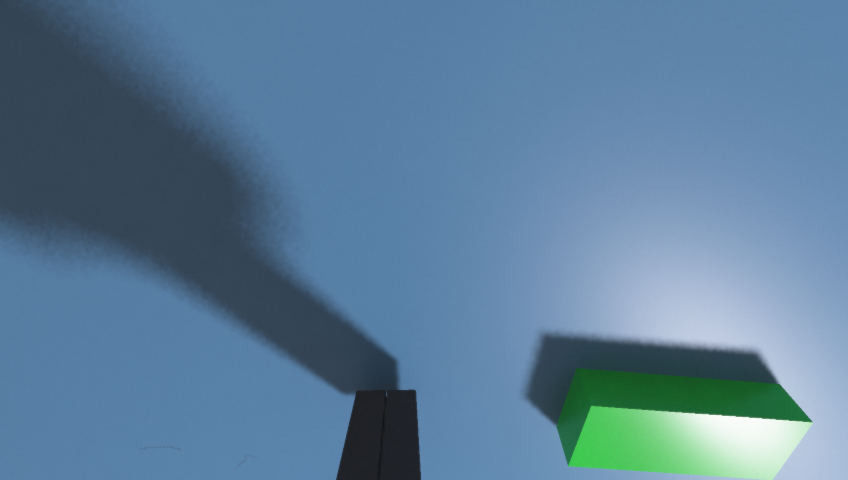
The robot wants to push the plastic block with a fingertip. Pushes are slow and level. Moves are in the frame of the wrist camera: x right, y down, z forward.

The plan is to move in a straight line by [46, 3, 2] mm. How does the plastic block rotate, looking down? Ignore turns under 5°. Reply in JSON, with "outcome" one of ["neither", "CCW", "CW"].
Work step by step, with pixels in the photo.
The push goes from [387, 407] to [583, 416].
In the photo, it goes mostly right.
The center of mass is at [675, 424].
The push's line passes through the center of mass.
Pushing right, through the center of mass, slides it with almost no turn.
Answer: {"outcome": "neither"}

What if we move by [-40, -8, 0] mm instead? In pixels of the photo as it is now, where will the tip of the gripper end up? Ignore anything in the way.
[217, 372]

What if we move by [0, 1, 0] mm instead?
[387, 411]
